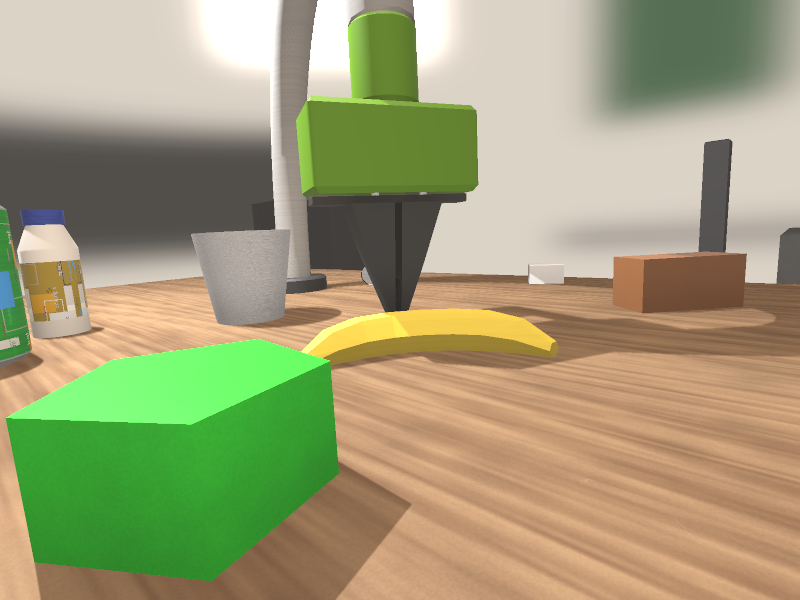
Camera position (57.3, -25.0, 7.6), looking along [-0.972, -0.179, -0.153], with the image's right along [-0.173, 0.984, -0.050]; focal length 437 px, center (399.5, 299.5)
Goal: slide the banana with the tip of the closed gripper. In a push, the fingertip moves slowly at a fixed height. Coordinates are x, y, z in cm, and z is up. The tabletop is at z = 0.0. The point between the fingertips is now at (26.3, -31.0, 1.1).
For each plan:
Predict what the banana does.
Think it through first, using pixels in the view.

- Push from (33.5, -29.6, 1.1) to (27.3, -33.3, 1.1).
Center of mass: (423, 334)
Path: (398, 347) to (363, 325)
Looking along the push, its line passes 2.5 cm left of the center of mass.
Pushing on the left turns it clockwise.
Answer: It slides, and turns clockwise by about 45° (seen from above).
